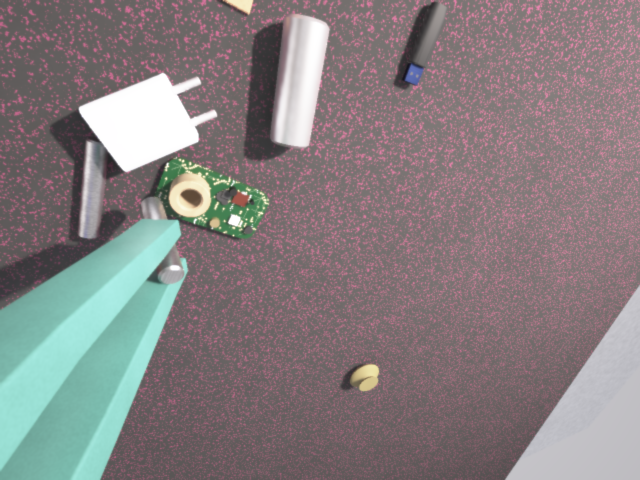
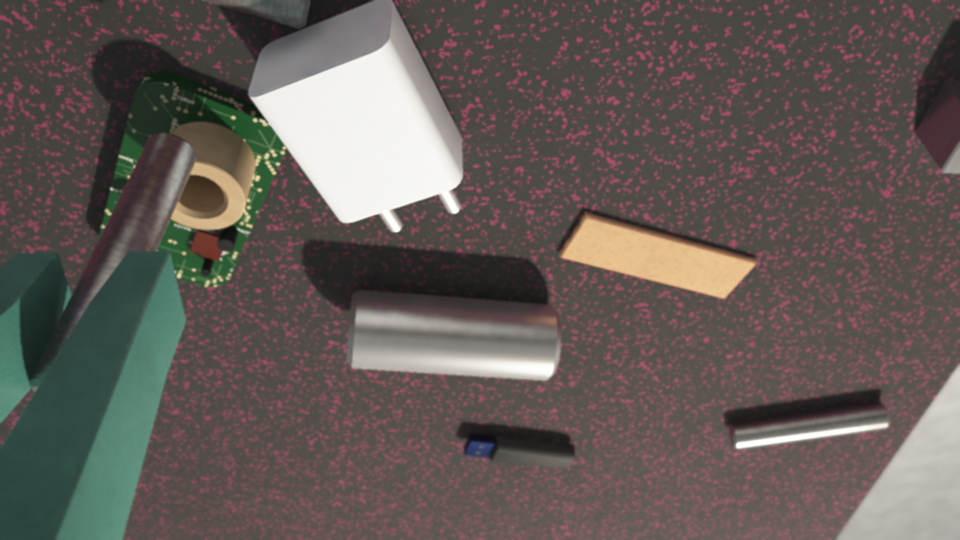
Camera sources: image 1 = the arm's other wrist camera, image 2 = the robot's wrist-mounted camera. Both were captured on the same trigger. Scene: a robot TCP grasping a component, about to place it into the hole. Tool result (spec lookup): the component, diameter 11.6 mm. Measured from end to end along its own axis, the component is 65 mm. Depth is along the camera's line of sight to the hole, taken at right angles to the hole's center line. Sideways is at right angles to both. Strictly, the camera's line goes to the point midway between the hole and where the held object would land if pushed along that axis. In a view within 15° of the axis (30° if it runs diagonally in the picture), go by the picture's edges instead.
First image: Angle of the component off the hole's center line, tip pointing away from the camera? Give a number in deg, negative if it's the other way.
-6.4

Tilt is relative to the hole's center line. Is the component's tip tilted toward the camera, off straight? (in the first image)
Yes.
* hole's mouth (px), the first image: (190, 199)
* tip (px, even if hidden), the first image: (151, 204)
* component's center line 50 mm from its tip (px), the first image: (166, 256)
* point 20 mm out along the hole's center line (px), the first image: (189, 212)
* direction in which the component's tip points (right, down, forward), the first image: [-0.49, -0.60, 0.63]
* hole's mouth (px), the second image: (197, 197)
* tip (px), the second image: (174, 146)
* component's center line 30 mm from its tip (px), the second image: (126, 248)
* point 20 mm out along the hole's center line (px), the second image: (180, 249)
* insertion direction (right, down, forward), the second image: [-0.04, -0.73, 0.68]
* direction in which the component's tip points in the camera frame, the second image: [0.14, -0.84, 0.52]
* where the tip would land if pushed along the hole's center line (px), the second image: (180, 131)
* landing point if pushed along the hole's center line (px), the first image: (152, 200)
